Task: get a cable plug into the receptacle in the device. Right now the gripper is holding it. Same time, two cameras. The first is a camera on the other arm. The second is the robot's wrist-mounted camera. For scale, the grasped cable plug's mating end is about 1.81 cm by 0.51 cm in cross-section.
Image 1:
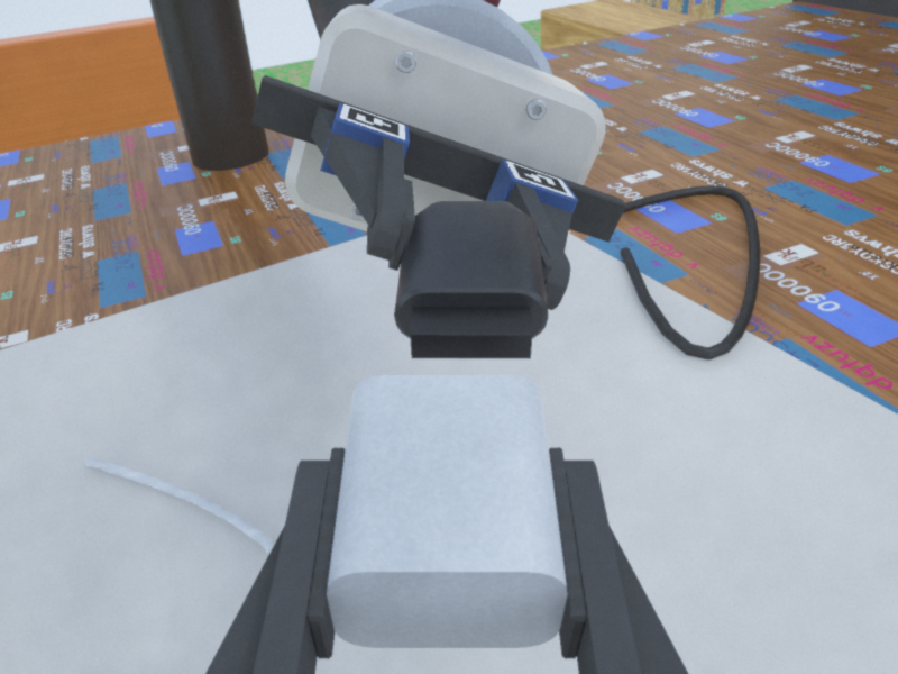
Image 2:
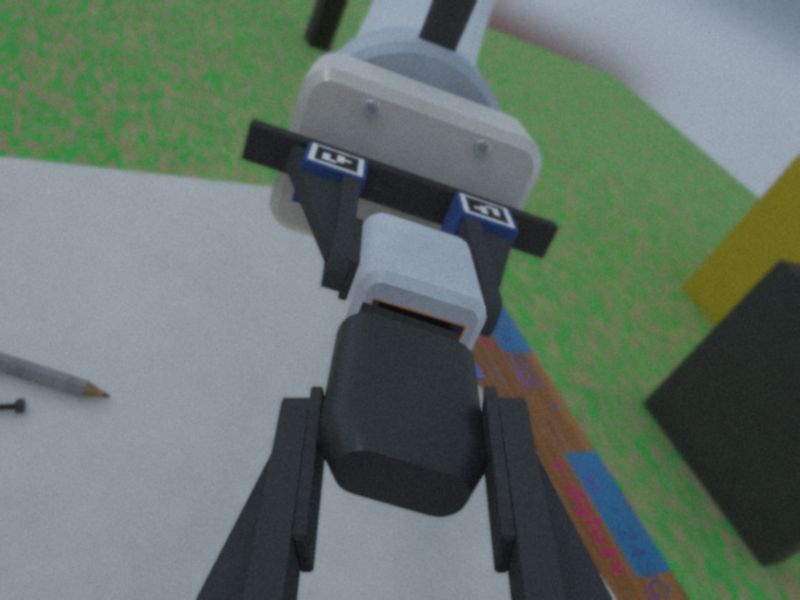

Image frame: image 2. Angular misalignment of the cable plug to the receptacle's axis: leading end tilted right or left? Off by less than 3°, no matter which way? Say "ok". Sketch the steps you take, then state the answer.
Leading end at [406, 328]
30 mm back along its center line: [403, 446]
If it were straight, that would be at [412, 440]
The difference has a component of 9.3 px left
At about 7.24 px/mm, that's 9.3 / 7.24 = 1.3 mm
Its back end leans asin(1.3 / 30) = 2° that way, so its leading end points right
So: ok
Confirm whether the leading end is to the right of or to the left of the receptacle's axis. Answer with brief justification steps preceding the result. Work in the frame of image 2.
Leading end at [406, 328], receptacle at [414, 325]
Gap along the axis ≈ 8.9 mm
Pushed straight in, it lands at [404, 303]
Its miss has a component of 8.5 px left
Scale that way ≈ 5.22 px/mm
Offset = 8.5 / 5.22 = 1.6 mm
So: left
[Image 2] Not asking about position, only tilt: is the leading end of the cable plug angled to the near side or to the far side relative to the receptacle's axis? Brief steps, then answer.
If it were straight, the cable plug would be seen about 31° from end-on
It's seen about 33° from end-on
Its back end leans 33 - 31 = 2° to the far side, so its leading end points to the near side
So: near side
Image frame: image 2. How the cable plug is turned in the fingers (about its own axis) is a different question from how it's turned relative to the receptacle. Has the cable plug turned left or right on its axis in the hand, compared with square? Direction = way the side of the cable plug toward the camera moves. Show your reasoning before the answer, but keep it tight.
Across its leading end, its midline runs from [358, 312] to [452, 343]
Square in the fingers, that would run from [355, 327] to [457, 328]
So it's rolled about 21° right
So: right
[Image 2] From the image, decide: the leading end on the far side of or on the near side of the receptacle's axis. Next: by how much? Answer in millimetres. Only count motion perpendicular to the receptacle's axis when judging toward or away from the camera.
near side, 4.8 mm
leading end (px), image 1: [471, 347]
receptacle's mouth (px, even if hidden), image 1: [448, 408]
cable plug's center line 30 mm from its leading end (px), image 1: [471, 239]
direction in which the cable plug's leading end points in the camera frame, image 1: [-0.03, 0.63, -0.77]
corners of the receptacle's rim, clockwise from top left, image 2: [373, 299], [465, 326], [454, 350], [363, 323]
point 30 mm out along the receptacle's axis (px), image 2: [422, 425]
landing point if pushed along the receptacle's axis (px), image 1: [472, 390]
